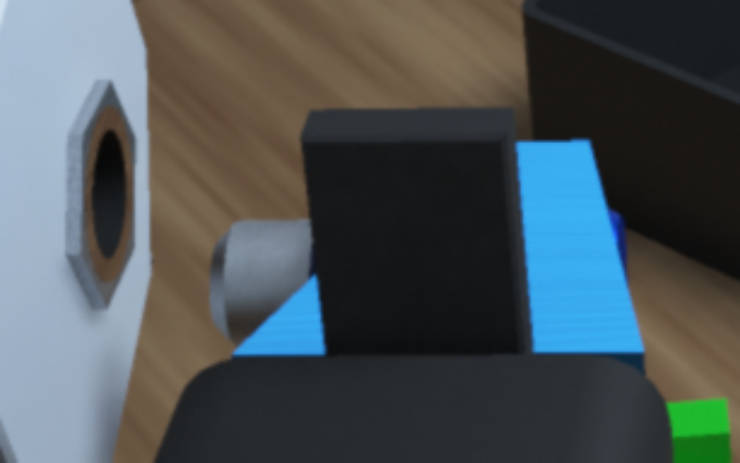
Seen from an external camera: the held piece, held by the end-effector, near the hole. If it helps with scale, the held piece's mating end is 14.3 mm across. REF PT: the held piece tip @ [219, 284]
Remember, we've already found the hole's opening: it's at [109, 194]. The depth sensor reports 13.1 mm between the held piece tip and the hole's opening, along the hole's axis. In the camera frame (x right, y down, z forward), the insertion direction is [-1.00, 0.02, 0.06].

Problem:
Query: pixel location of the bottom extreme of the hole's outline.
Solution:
[107, 259]

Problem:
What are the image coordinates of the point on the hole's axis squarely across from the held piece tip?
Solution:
[220, 192]

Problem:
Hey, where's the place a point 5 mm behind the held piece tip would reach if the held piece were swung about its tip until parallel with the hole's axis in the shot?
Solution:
[261, 283]

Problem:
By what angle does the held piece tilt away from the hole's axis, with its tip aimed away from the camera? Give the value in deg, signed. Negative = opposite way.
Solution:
-1

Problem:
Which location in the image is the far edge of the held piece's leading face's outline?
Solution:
[228, 283]

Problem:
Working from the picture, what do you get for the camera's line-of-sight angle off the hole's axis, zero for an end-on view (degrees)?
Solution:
75°

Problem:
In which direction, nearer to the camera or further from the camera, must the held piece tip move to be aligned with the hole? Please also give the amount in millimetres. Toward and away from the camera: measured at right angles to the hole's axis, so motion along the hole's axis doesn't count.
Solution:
0 mm

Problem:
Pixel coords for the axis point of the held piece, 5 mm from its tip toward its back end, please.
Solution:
[262, 283]

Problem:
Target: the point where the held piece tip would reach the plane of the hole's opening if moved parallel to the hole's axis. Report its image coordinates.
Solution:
[107, 285]

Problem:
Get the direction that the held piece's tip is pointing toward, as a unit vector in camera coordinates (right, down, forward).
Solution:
[-1.00, 0.03, 0.05]
